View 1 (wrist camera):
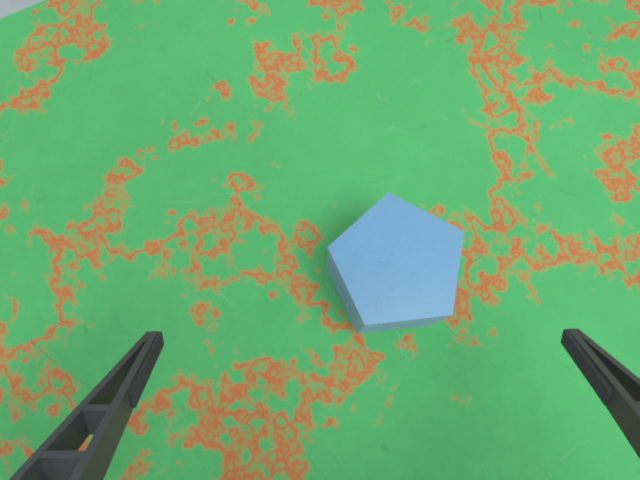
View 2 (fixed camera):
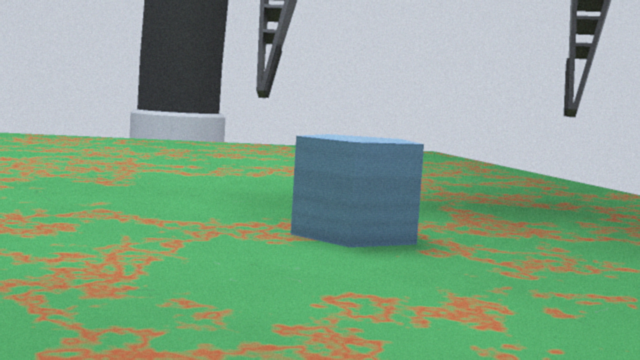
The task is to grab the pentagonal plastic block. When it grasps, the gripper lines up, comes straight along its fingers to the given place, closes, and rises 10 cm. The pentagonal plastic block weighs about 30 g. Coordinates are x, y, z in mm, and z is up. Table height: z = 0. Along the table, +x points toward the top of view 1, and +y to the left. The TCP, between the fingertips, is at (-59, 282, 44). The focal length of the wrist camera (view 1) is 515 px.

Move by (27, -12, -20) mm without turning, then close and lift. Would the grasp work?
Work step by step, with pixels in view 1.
Open fingertips: (230, 251) and (562, 249)
Their height above the table: 24 mm
Way in: clear.
The fingers overlap it by 12 mm from their tips.
Width at the pads: 38 mm
Once gripped, the pads press on it about 5° from head-on.
Weight: about 30 g
Center of mass: (392, 271)
The pads can hold that.
Answer: Yes.

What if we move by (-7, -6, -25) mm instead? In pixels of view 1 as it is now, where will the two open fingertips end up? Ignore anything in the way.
(205, 366) and (544, 364)

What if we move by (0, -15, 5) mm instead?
(218, 336) and (633, 333)
